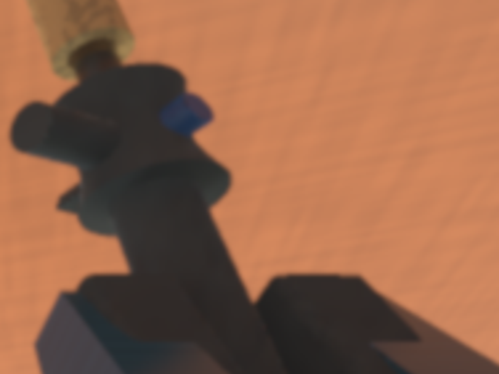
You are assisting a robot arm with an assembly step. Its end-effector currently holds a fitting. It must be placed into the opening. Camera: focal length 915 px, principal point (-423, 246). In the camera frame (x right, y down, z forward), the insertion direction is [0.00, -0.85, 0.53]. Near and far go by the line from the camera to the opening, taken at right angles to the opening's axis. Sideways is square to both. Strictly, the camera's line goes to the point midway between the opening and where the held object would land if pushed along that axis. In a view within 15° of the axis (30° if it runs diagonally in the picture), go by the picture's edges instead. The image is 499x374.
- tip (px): (96, 63)
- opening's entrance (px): (92, 54)
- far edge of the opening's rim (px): (97, 67)
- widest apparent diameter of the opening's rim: 53 px
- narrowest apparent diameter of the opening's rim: 27 px
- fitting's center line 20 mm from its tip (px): (177, 261)
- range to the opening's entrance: 9.3 cm
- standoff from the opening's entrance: 1.0 mm
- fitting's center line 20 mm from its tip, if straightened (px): (177, 261)
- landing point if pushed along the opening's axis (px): (92, 54)
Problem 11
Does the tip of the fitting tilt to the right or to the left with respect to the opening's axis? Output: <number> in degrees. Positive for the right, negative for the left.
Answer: 0
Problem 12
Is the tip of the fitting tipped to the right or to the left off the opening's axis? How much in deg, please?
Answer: 0 deg
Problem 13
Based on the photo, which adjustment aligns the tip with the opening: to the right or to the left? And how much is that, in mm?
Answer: 0.0 mm
